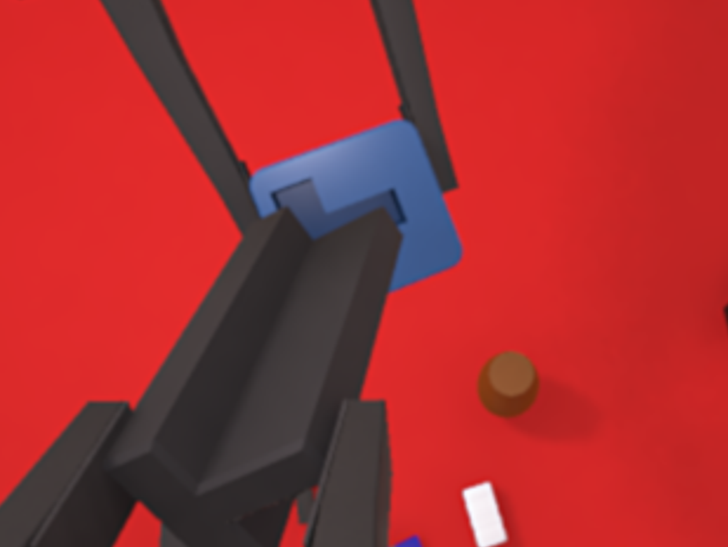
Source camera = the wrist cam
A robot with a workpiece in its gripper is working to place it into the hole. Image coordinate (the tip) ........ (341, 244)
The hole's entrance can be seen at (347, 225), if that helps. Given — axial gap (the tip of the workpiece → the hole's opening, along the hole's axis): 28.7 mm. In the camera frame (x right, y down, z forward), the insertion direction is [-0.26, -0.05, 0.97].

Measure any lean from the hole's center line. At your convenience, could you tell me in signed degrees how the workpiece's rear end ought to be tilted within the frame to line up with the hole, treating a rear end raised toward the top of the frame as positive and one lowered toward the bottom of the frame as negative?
+25°
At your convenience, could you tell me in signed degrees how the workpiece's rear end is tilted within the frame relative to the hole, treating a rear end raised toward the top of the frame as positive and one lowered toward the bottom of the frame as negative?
-25°
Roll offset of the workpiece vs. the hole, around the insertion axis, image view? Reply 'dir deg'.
ccw 10
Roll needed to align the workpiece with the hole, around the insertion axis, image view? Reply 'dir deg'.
cw 10
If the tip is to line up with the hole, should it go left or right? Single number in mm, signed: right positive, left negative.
2
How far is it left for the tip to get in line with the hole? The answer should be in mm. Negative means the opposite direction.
-2
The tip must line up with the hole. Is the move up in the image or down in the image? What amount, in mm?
up, 4 mm
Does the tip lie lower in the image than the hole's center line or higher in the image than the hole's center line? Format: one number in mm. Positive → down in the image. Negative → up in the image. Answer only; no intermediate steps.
4
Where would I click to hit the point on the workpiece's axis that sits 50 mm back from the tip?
(293, 363)
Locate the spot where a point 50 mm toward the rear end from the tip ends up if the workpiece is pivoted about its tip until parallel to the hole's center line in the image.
(343, 259)
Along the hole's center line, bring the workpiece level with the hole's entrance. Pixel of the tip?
(340, 238)
